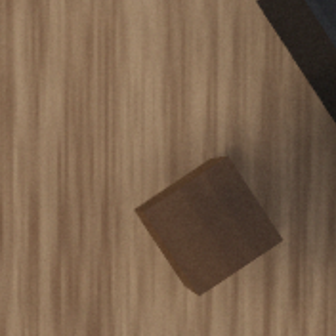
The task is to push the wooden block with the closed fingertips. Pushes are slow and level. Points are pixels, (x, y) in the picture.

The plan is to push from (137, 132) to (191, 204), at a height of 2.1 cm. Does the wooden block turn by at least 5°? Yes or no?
No
